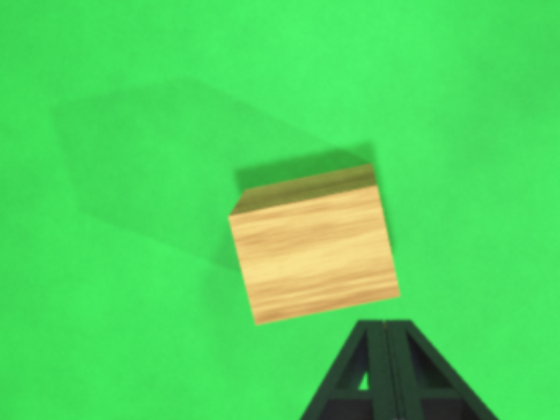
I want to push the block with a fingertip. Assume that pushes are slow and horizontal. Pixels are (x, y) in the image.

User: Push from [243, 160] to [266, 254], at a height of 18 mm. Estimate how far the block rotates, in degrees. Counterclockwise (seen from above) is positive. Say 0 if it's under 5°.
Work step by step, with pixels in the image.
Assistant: In the image, it goes mostly down.
The center of mass is at [317, 239]. Projected to the push's height, it's at [318, 234].
The push's line passes left of the center of mass.
Pushing down, left of the center of mass, turns it counterclockwise.
Answer: 38
